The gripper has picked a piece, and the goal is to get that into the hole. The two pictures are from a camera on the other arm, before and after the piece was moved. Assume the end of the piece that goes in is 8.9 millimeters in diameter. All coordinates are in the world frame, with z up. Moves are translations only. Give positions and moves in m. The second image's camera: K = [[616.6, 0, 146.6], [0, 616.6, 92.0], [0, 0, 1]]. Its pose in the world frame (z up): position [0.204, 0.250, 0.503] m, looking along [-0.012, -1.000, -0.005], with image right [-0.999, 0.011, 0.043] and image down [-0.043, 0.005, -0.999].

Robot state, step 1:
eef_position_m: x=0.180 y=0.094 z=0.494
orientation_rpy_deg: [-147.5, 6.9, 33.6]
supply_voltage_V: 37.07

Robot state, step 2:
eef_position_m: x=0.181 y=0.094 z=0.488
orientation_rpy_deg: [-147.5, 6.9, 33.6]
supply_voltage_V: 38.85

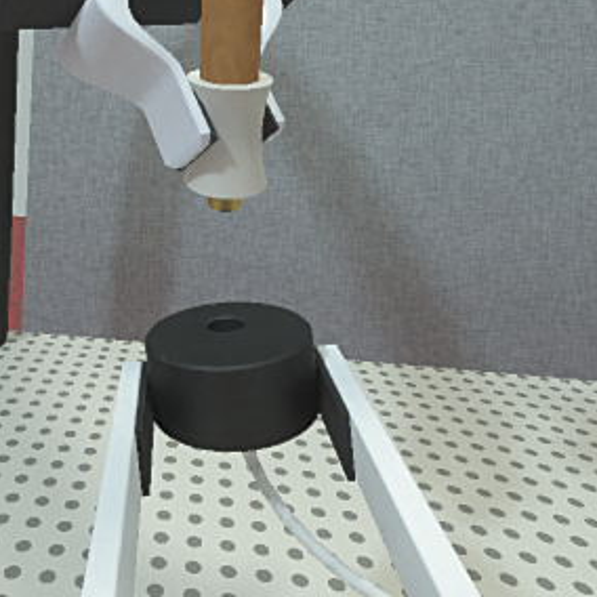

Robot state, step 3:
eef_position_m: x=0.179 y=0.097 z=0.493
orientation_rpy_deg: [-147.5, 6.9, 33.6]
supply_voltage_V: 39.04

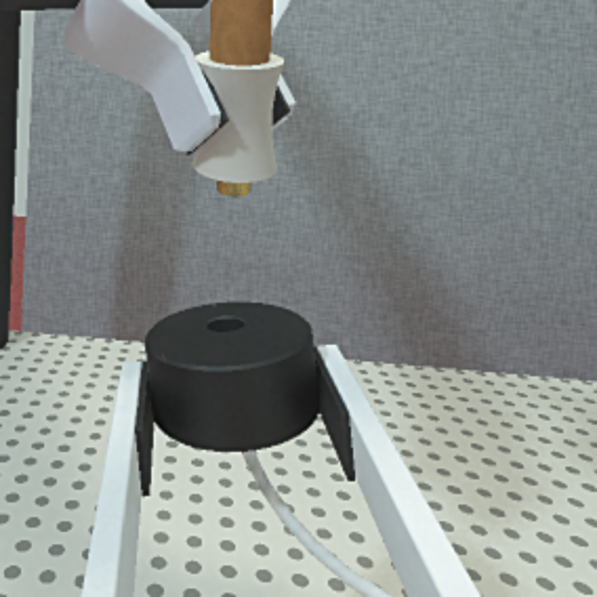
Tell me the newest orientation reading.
[-147.5, 6.9, 33.6]
